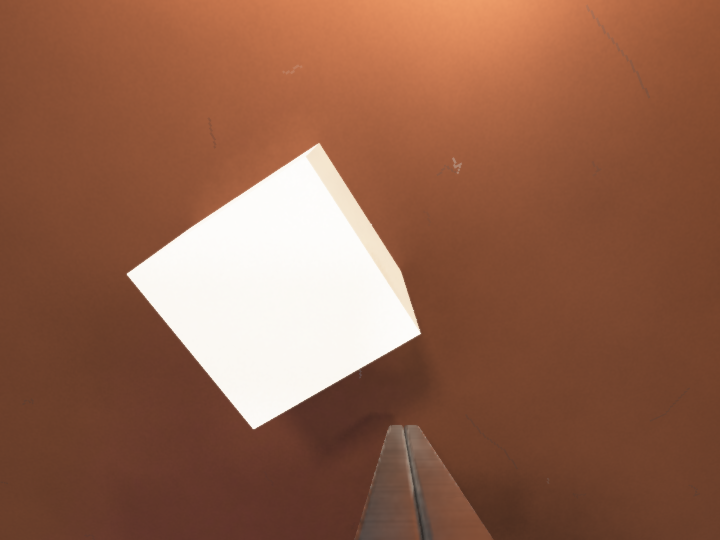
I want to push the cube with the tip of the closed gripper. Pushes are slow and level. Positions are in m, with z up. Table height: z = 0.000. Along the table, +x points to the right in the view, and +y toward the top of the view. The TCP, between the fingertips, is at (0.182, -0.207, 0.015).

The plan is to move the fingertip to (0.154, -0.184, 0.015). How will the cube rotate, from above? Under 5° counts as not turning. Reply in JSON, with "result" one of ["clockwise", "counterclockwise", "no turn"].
{"result": "clockwise"}
